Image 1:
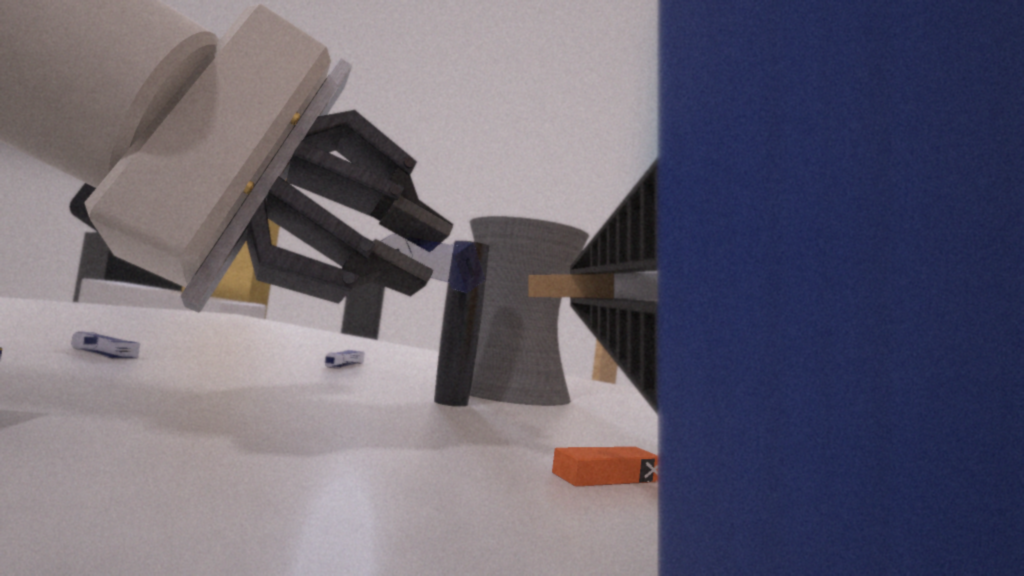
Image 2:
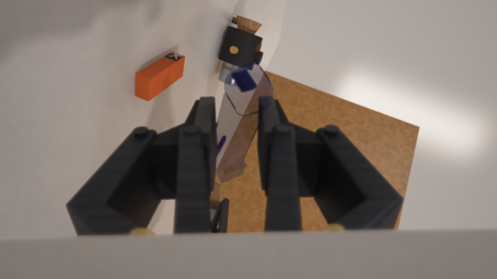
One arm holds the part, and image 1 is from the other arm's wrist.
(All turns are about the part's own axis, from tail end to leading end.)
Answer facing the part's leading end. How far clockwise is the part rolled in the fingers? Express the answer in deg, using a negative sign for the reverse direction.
27
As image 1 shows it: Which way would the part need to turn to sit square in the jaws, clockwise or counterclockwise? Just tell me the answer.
Counterclockwise
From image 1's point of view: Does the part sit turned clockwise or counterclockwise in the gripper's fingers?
Clockwise
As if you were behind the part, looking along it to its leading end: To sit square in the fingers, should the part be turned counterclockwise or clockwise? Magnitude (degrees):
Clockwise, 27°
